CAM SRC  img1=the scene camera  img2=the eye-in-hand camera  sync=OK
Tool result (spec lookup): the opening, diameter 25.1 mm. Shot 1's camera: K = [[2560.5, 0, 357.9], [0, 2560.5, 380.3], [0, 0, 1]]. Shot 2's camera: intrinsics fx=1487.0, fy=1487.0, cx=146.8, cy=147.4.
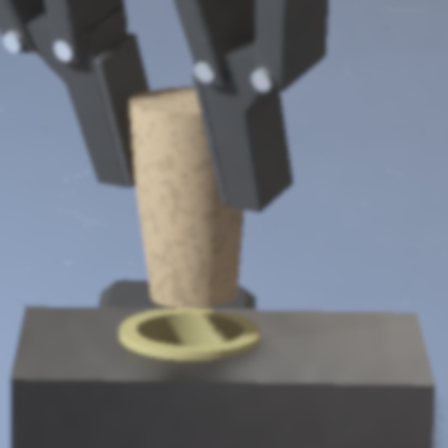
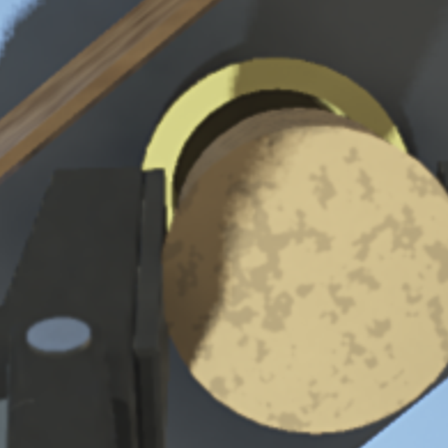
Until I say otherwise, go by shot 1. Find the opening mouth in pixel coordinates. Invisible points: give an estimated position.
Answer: (190, 329)
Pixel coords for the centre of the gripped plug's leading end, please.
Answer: (194, 294)
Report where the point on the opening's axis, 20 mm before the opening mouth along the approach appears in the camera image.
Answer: (191, 245)
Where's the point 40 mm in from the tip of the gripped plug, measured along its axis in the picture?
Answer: (189, 124)
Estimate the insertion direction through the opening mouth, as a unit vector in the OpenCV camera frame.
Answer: [-0.04, 0.94, 0.33]
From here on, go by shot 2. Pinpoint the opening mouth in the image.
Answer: (276, 194)
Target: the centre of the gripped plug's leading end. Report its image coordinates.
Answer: (285, 196)
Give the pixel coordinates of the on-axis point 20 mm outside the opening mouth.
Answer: (290, 216)
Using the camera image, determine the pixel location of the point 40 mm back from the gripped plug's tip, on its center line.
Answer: (311, 267)
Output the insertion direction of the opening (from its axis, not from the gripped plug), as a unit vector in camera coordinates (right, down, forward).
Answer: [0.01, -0.09, 1.00]
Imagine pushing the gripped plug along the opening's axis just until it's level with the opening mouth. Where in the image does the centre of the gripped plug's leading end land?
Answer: (280, 187)
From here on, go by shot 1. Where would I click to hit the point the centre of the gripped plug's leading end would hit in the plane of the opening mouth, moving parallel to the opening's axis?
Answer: (194, 329)
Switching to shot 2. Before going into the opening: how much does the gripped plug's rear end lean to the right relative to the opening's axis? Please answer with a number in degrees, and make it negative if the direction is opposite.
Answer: -2
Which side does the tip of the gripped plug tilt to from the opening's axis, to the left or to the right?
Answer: right
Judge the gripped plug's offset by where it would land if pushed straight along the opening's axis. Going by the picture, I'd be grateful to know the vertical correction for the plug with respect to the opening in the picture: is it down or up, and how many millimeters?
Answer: Down, 1 mm
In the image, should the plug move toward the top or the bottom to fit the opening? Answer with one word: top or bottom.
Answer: bottom
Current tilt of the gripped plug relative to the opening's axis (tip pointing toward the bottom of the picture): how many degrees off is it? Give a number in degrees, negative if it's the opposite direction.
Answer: -2
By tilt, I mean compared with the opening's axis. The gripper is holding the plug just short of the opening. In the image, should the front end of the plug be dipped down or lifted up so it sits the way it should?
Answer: down
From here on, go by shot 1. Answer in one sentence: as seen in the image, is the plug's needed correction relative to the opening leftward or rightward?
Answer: Its needed correction is leftward.
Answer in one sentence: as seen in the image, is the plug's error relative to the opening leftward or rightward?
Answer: Its error is rightward.
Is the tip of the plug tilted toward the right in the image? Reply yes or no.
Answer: yes
